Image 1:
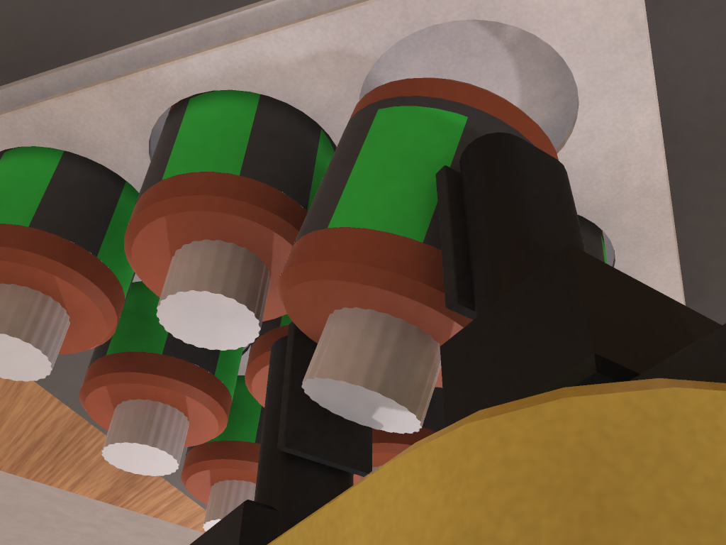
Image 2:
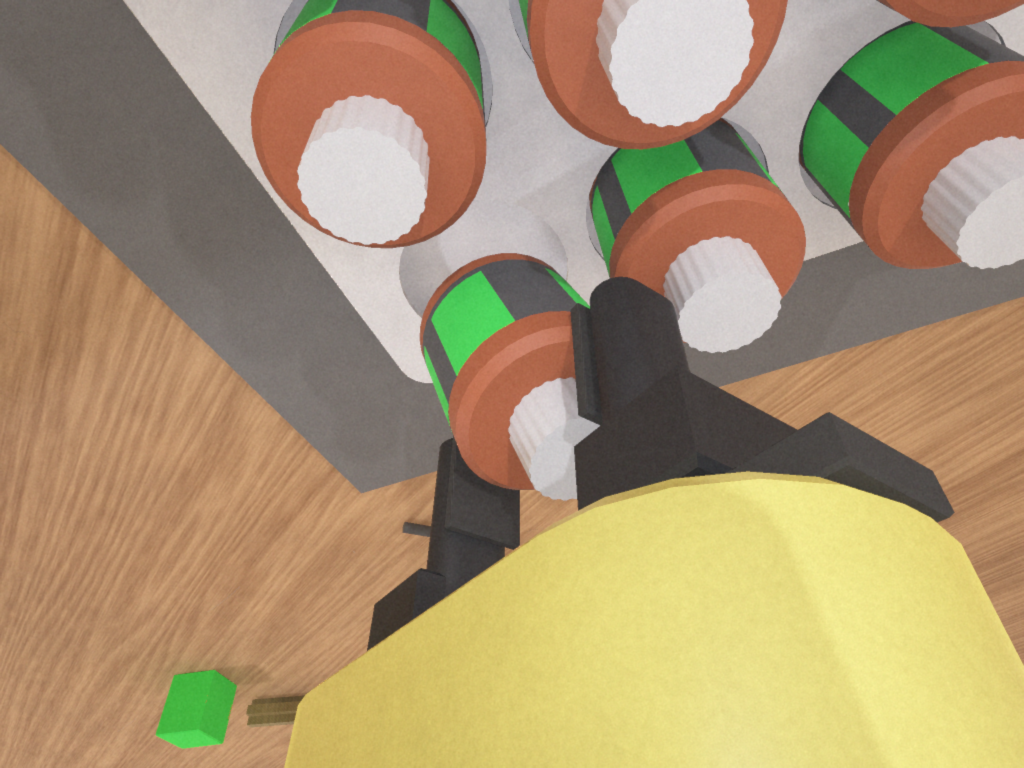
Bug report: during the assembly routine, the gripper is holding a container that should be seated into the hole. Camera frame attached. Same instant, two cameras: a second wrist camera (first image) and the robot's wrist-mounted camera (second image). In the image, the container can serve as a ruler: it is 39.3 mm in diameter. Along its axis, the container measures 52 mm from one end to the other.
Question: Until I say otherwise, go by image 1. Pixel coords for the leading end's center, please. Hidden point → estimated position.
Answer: (454, 147)
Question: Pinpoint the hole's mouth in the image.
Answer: (466, 114)
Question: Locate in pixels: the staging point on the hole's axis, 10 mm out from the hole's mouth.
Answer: (466, 149)
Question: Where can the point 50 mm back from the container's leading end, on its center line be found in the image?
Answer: (364, 395)
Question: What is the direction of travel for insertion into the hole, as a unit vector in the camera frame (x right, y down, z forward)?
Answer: [0.08, -0.78, 0.62]
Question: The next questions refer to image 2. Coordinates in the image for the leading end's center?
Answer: (497, 326)
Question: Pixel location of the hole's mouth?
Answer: (484, 276)
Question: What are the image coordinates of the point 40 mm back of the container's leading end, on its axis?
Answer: (556, 420)
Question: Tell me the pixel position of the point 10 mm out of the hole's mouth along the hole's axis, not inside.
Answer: (485, 300)
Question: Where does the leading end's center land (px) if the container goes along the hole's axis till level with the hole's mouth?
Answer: (494, 290)
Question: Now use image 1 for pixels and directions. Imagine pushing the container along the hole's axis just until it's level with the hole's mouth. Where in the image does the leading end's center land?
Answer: (455, 96)
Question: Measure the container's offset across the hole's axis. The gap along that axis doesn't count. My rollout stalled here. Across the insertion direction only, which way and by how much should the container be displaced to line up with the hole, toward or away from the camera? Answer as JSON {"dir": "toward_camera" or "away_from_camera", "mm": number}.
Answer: {"dir": "away_from_camera", "mm": 4.6}
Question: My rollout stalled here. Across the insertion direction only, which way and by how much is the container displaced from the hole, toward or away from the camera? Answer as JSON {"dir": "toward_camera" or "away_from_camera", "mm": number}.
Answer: {"dir": "toward_camera", "mm": 4.6}
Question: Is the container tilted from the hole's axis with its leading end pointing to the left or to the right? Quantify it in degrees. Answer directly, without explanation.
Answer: Right, 16°
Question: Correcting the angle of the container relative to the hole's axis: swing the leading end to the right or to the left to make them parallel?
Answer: Left
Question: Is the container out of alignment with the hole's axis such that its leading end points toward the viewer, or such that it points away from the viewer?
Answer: Toward
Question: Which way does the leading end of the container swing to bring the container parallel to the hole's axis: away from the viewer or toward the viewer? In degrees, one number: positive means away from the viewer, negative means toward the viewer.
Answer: 10
